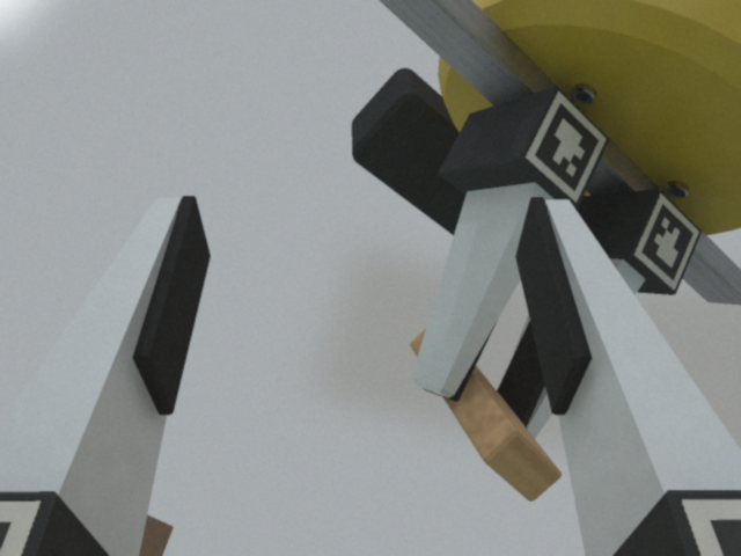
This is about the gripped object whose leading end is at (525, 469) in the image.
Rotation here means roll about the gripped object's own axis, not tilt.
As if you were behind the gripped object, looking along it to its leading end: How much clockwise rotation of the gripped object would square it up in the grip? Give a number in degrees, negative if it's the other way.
10
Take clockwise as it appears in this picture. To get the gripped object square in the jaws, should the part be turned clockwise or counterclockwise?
Counterclockwise
